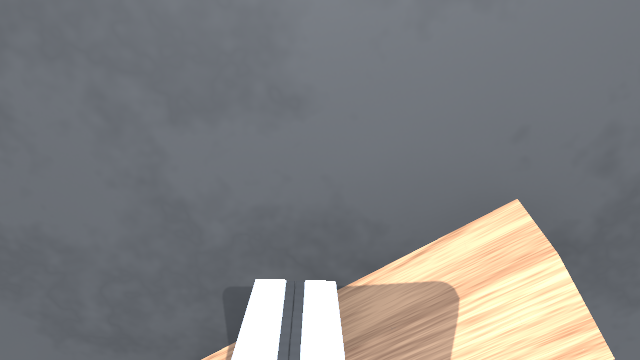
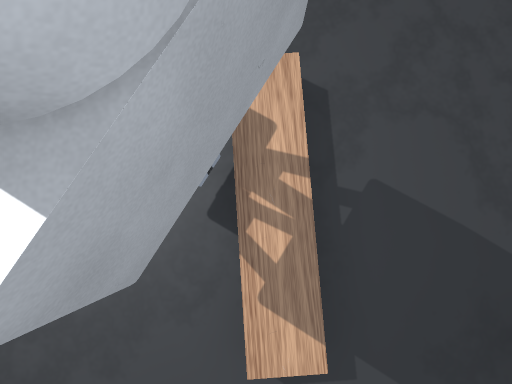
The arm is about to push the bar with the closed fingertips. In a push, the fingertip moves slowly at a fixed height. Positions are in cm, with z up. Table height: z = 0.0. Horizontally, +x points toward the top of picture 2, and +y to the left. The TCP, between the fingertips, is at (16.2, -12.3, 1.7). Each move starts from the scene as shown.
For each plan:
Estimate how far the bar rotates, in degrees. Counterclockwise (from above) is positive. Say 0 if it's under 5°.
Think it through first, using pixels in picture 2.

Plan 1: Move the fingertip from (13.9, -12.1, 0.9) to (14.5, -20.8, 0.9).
Center of mass: (273, 207)
Path: (202, 204) to (339, 195)
Looking along the push, its line passes 0.5 cm left of the center of mass.
Pushing on the left turns it clockwise.
Answer: -36

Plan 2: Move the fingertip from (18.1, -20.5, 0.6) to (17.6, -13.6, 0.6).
Center of mass: (273, 207)
Path: (332, 142) to (227, 149)
Looking along the push, its line passes 4.1 cm right of the center of mass.
Pushing on the right turns it counterclockwise.
Answer: 33

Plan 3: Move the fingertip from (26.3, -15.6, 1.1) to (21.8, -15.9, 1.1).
Center of mass: (273, 207)
Path: (257, 20) to (262, 84)
Looking along the push, its line passes 0.1 cm right of the center of mass.
That leaves almost no lever to turn it.
Answer: 0

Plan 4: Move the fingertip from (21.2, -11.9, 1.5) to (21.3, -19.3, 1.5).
Center of mass: (273, 207)
Path: (200, 90) to (315, 89)
Looking along the push, its line passes 7.6 cm left of the center of mass.
Pushing on the left turns it clockwise.
Answer: -28

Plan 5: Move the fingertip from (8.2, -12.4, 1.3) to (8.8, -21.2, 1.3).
Center of mass: (273, 207)
Path: (204, 299) to (351, 288)
Looking along the push, its line passes 5.2 cm right of the center of mass.
Pushing on the right turns it counterclockwise.
Answer: 39

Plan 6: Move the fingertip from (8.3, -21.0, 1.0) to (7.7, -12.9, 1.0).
Center of mass: (273, 207)
Path: (345, 296) to (213, 306)
Looking along the push, its line passes 5.7 cm left of the center of mass.
Pushing on the left turns it clockwise.
Answer: -34

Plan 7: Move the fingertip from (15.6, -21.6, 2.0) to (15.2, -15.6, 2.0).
Center of mass: (273, 207)
Path: (357, 175) to (258, 182)
Looking along the push, its line passes 1.5 cm right of the center of mass.
Pushing on the right turns it counterclockwise.
Answer: 21

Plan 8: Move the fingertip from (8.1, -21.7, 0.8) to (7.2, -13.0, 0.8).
Center of mass: (273, 207)
Path: (356, 299) to (215, 315)
Looking along the push, its line passes 6.1 cm left of the center of mass.
Pushing on the left turns it clockwise.
Answer: -33
